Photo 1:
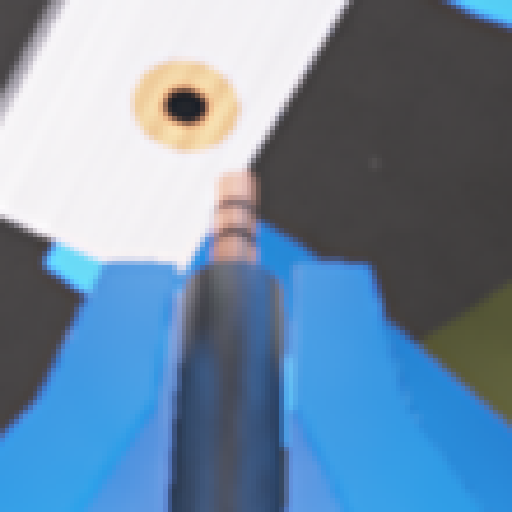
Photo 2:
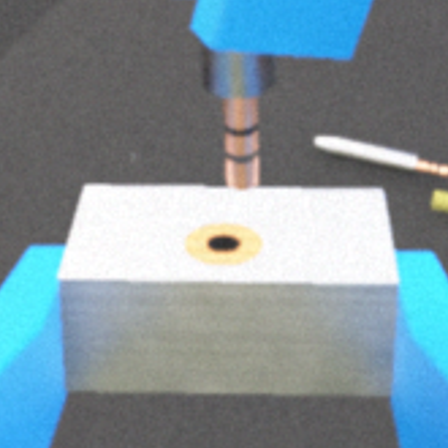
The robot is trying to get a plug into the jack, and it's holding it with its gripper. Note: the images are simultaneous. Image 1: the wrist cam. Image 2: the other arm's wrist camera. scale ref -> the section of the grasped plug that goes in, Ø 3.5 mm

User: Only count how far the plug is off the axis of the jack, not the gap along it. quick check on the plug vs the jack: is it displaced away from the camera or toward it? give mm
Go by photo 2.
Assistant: toward the camera, 5.0 mm
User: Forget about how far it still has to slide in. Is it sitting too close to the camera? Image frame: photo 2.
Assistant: Yes
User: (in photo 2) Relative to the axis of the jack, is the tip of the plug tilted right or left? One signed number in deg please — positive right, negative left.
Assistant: 2
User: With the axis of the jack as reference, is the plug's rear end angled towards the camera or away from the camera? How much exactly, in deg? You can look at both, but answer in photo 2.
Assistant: Towards, 6°
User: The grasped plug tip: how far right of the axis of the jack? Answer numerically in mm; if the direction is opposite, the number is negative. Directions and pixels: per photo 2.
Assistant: 2.3
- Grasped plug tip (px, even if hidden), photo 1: (235, 181)
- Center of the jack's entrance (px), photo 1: (185, 106)
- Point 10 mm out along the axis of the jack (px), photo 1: (170, 171)
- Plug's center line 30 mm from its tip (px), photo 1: (228, 458)
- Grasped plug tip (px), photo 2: (243, 185)
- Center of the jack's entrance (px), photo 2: (223, 243)
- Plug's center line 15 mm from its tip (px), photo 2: (239, 71)
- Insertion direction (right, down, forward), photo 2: [-0.01, 0.93, 0.36]
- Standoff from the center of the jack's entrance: 10.9 mm
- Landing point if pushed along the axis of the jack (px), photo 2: (242, 267)
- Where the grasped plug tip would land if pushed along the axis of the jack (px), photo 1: (248, 109)
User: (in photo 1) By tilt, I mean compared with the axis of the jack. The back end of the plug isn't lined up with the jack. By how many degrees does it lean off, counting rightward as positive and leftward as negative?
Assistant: +6°
